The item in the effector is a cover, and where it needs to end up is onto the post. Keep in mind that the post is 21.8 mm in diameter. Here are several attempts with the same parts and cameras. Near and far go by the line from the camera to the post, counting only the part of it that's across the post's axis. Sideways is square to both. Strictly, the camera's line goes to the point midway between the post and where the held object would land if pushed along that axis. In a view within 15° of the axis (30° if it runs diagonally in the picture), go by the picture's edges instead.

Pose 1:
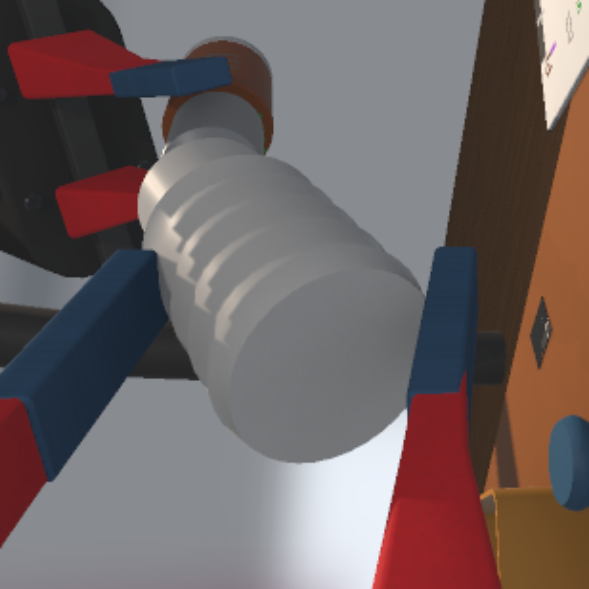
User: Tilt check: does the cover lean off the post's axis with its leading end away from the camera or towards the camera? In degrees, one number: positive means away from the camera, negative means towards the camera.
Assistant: +5.2

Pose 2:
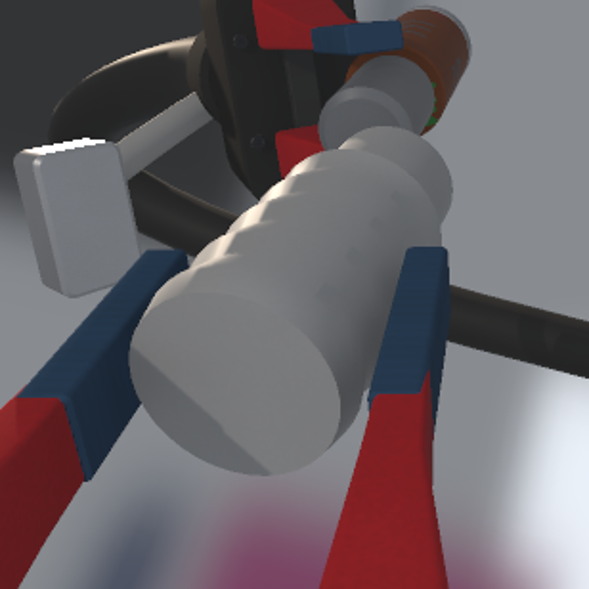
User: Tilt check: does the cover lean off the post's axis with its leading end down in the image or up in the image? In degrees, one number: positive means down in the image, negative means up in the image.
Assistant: 0.0
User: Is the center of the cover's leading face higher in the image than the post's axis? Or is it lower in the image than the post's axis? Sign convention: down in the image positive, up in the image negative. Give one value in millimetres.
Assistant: +7.5

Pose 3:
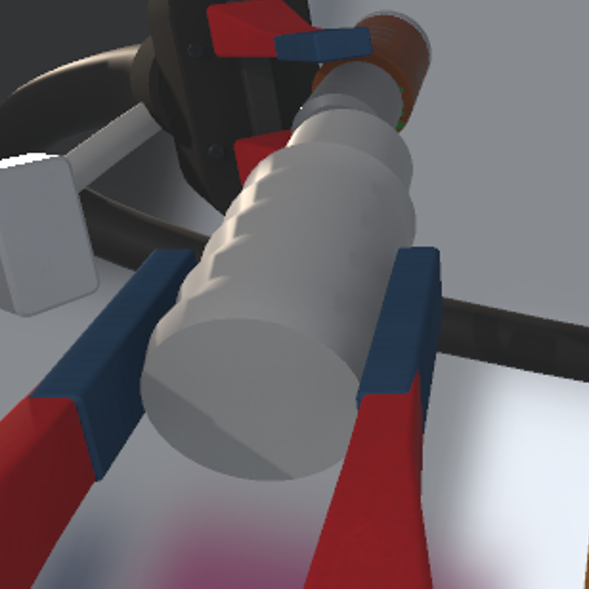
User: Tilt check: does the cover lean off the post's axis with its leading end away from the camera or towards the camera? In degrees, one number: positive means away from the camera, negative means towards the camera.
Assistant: -5.1

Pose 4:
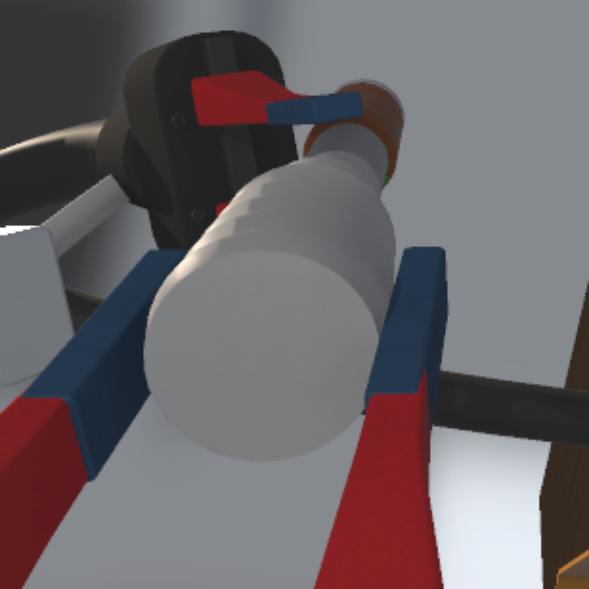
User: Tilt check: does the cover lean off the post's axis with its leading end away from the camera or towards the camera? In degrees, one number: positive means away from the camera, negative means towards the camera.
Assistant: +5.7
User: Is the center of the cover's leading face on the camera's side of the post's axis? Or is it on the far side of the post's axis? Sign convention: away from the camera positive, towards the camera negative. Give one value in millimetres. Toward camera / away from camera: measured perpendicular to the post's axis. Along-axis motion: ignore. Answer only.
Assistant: -3.7

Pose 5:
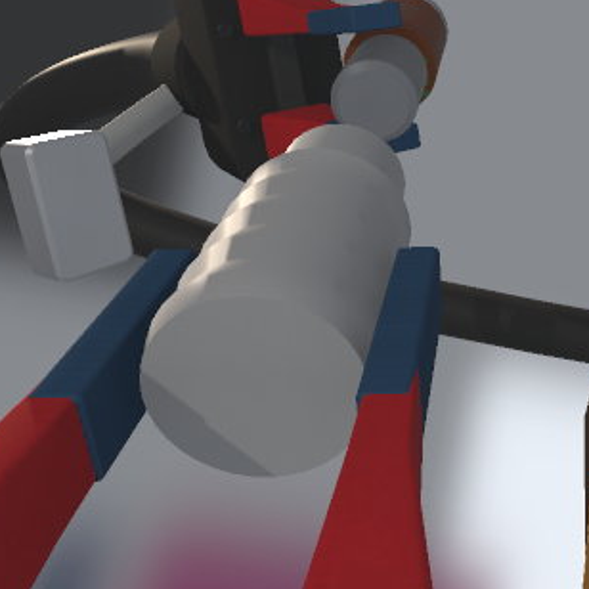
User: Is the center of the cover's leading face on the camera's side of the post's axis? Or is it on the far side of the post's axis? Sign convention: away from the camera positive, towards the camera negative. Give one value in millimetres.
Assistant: +7.6

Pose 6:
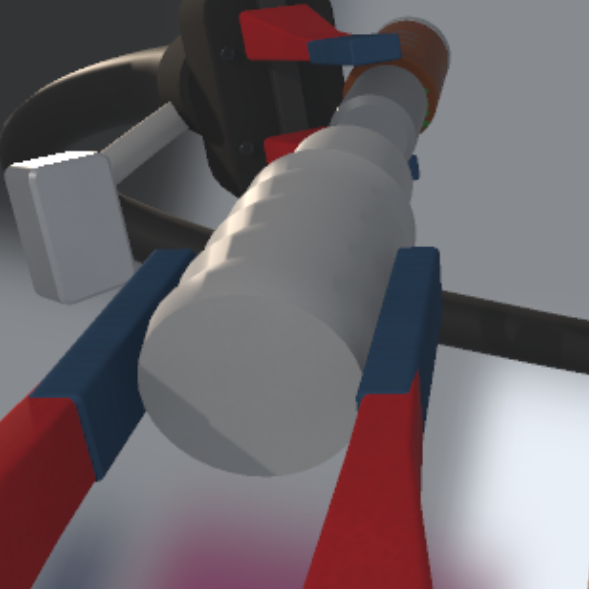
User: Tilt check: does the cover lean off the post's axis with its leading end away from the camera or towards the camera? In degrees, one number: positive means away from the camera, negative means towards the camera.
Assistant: 0.0
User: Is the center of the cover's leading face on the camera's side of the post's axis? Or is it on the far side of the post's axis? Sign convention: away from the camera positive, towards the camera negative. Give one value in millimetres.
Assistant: 0.0

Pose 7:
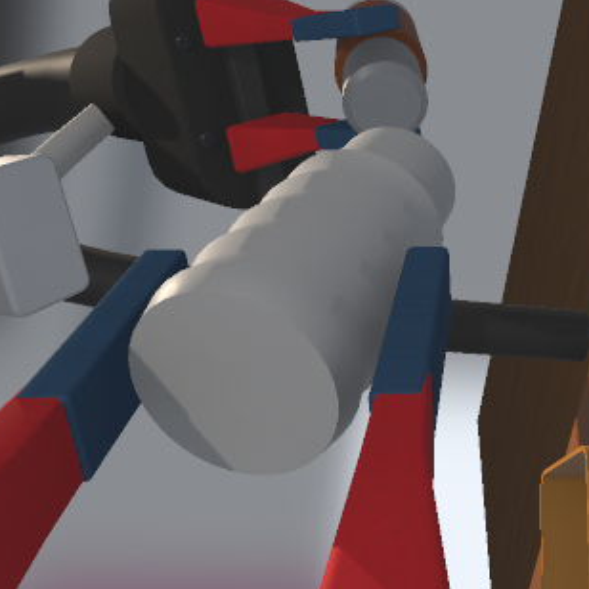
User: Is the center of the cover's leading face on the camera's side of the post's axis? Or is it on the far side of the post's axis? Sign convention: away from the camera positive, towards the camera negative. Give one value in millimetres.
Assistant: +6.4
